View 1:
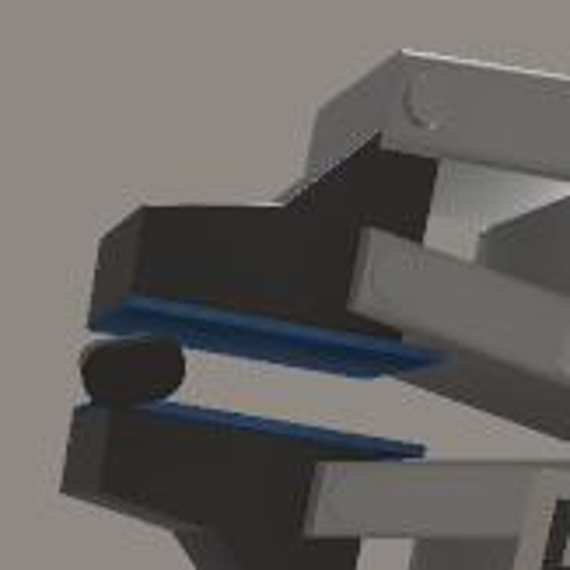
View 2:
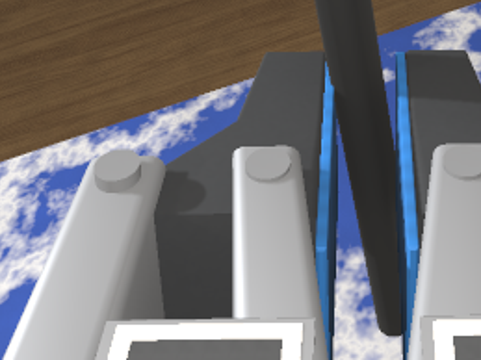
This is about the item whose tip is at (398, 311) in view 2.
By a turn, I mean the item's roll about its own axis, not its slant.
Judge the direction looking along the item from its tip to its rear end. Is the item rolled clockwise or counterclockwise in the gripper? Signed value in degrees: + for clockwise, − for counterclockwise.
-18
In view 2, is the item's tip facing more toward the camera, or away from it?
Away
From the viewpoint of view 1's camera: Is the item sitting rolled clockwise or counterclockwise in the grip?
Counterclockwise
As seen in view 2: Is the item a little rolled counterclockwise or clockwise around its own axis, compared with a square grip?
Clockwise
